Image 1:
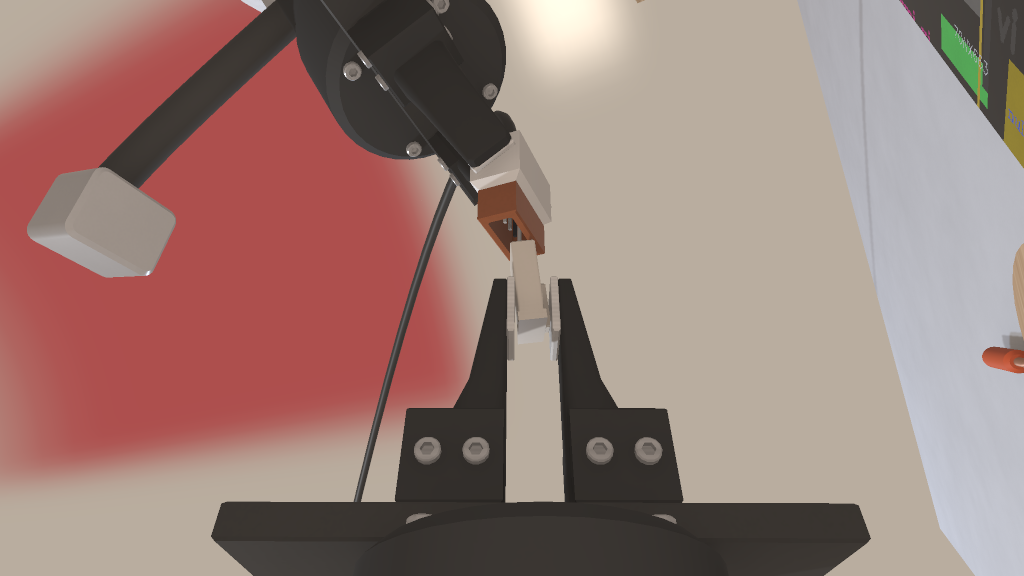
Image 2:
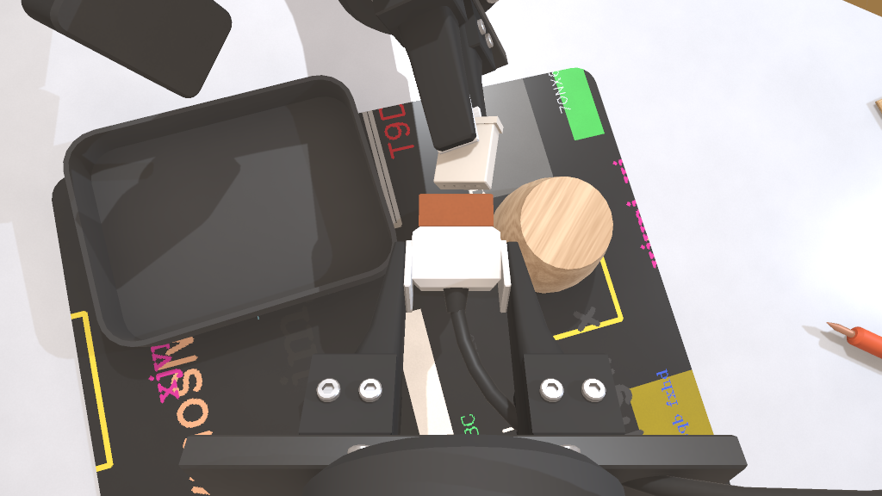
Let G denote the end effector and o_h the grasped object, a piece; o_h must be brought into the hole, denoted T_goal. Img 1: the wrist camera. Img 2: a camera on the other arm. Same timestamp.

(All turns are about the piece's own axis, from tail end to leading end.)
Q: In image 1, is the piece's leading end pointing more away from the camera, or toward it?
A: away
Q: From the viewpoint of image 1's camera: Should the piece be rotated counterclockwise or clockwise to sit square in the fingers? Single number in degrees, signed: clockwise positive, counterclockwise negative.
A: -0.4
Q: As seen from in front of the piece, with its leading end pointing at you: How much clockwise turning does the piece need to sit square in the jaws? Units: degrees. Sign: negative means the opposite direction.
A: 0.4
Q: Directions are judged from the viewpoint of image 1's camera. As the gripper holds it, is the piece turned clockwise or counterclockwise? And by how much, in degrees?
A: 0.4° clockwise
